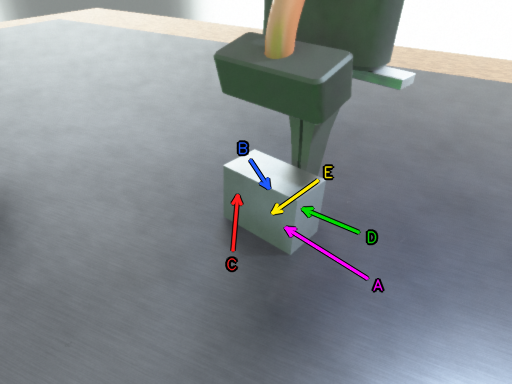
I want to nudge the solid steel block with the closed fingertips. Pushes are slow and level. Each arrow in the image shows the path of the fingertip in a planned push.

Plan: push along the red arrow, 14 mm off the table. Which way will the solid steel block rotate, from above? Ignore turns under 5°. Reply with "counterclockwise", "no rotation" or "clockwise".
clockwise
